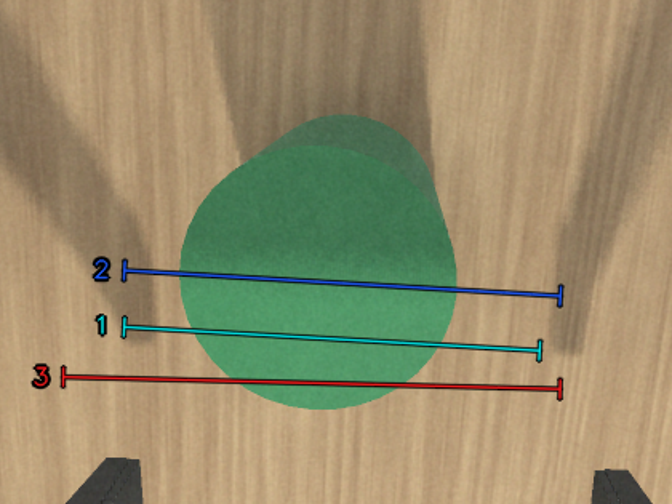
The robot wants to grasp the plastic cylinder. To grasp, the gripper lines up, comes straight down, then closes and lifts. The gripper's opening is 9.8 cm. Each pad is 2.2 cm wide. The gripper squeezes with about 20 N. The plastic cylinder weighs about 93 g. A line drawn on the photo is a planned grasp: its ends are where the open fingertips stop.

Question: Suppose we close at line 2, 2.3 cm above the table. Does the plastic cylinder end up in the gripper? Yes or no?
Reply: Yes
